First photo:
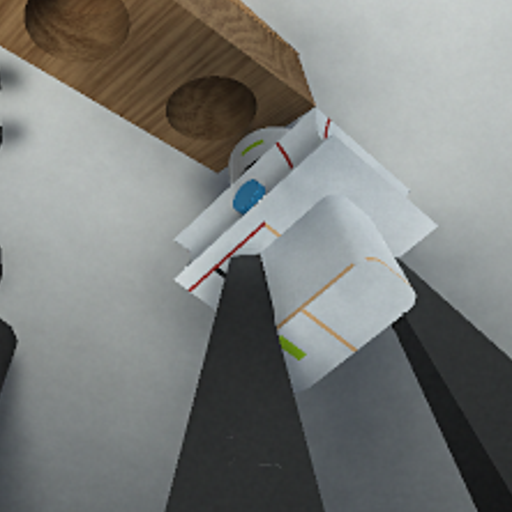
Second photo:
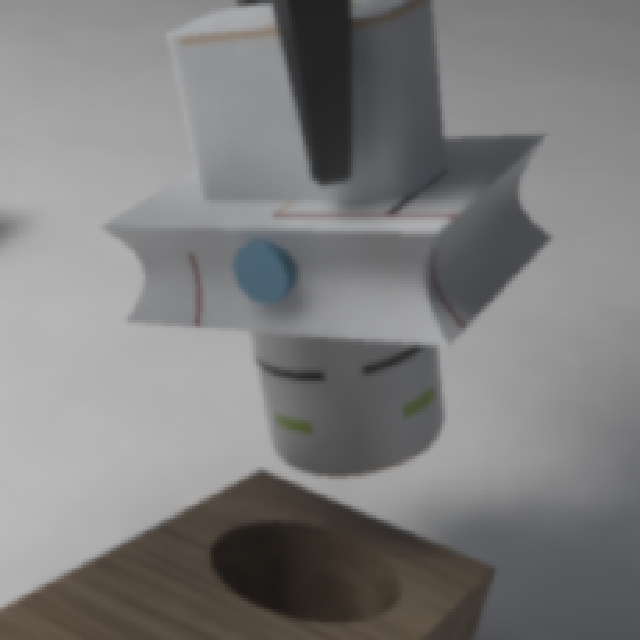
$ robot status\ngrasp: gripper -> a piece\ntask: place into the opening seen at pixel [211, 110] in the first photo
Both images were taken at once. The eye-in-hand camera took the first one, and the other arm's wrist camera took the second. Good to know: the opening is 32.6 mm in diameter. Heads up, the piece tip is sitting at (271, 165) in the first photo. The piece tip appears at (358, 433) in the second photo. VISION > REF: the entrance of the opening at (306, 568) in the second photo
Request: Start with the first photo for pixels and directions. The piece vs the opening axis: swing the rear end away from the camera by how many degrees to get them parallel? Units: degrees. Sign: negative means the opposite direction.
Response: 20
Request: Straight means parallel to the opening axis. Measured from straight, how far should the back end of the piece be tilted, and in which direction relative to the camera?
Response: 20°, away from the camera
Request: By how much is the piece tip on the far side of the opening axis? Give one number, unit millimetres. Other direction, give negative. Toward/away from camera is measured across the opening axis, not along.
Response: 14
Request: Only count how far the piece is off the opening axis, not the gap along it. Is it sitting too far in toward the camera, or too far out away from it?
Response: Too far out away from it
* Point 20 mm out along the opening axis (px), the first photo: (216, 153)
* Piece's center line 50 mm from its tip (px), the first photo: (308, 267)
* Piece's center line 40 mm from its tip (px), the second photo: (324, 211)
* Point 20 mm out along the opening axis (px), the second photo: (329, 460)
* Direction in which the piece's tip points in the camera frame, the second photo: [0.20, 0.81, 0.55]
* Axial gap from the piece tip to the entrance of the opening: 16 mm
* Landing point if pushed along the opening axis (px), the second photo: (339, 515)
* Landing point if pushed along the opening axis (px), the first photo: (264, 129)
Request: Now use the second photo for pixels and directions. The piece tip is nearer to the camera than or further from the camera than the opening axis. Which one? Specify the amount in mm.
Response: Further, 22 mm
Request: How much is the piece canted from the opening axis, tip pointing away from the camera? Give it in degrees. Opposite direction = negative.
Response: 8
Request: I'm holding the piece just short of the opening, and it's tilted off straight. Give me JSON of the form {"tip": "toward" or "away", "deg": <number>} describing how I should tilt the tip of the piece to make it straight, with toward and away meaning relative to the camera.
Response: {"tip": "toward", "deg": 8}
